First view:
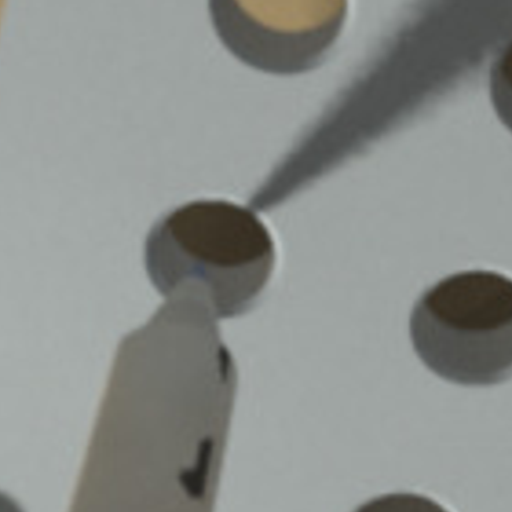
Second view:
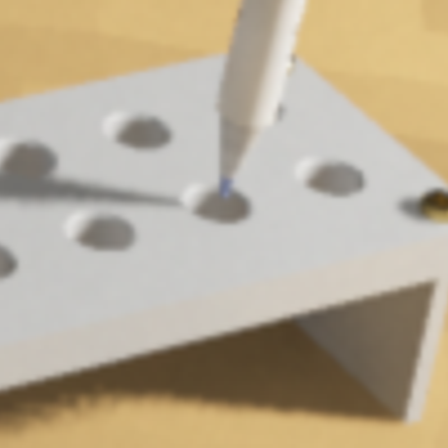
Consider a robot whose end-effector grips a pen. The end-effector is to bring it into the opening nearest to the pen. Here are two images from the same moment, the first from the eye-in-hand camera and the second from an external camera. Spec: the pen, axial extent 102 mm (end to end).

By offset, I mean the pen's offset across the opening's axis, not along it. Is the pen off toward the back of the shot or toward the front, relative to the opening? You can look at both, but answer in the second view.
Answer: Toward the front

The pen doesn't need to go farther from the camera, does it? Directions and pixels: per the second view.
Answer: Yes, it does.

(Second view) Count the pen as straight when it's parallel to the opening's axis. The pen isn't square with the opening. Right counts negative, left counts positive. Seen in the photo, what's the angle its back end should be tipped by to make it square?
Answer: 3°

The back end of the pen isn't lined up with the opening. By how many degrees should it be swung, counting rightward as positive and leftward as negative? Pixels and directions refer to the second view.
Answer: -3°

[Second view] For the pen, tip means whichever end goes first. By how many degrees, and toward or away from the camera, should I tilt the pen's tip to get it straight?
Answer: 3 degrees, away from the camera.

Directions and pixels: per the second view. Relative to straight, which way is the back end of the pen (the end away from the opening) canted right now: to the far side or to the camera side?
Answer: Far side

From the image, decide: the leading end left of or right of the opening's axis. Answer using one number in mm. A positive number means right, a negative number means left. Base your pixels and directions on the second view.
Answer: 0.6

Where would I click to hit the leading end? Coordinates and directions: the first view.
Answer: [199, 267]

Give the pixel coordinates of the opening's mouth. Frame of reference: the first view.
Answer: [213, 257]

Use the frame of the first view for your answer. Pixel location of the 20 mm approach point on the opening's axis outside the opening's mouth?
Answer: [179, 391]

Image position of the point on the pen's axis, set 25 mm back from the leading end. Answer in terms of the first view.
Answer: [150, 470]

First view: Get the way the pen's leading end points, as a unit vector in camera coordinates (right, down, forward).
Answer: [0.01, -0.47, 0.88]

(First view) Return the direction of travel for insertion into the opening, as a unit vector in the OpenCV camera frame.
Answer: [0.00, -0.41, 0.91]

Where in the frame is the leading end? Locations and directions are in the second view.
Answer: [223, 195]

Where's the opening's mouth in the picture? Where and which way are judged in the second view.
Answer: [217, 203]

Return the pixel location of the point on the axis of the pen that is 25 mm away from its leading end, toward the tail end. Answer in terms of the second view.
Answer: [260, 49]

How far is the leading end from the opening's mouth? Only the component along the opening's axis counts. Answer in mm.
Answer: 2.1 mm

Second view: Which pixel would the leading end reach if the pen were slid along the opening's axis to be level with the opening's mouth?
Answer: [221, 206]

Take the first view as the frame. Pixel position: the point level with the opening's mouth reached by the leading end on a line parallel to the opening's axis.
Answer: [202, 254]
